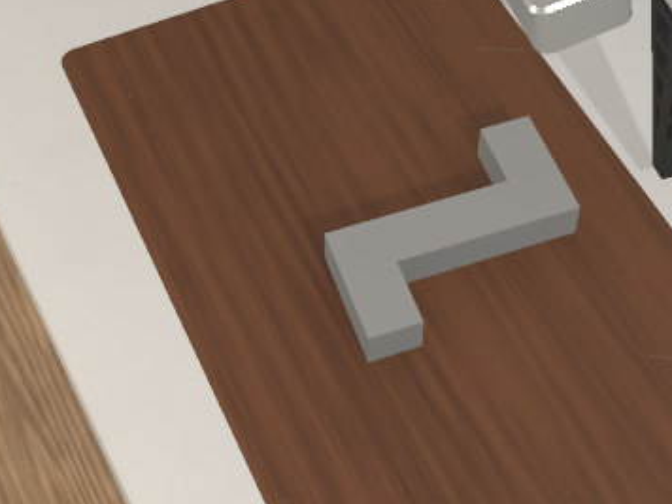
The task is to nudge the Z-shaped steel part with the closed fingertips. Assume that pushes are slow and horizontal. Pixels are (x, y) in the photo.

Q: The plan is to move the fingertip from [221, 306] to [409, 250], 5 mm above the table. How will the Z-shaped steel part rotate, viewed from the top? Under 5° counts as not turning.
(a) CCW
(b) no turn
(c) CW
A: b
